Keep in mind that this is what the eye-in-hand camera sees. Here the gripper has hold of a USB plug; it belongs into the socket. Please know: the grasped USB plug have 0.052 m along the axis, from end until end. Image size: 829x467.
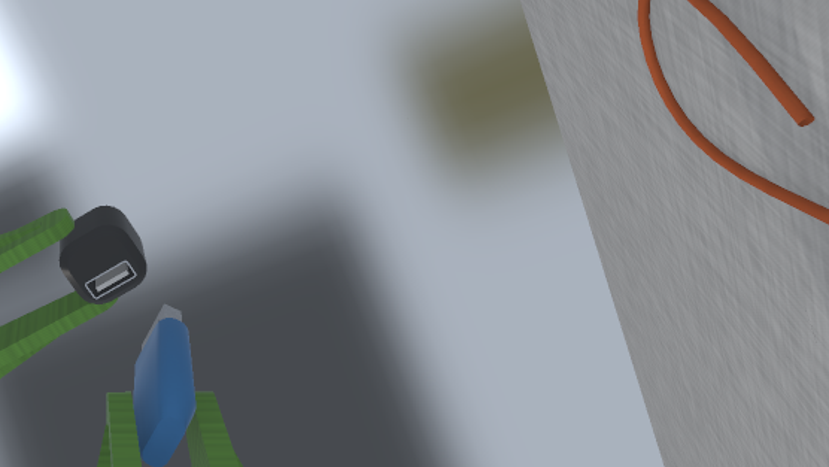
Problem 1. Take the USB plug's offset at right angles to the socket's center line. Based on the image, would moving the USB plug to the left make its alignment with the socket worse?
No
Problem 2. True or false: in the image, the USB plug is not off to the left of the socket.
True
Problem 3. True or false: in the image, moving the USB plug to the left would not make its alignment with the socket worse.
True
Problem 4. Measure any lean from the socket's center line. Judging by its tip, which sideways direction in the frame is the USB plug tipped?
Right
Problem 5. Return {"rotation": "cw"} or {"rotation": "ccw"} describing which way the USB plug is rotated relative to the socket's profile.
{"rotation": "ccw"}
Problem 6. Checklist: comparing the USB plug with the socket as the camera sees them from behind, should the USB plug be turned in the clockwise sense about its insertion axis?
Yes
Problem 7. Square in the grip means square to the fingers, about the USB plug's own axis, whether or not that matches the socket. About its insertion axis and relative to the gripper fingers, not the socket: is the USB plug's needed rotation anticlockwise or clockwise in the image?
anticlockwise
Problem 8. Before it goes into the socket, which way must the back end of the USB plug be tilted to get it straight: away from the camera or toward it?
The back end must be tilted 9° away from the camera.
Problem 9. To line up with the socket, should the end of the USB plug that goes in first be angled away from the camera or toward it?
toward
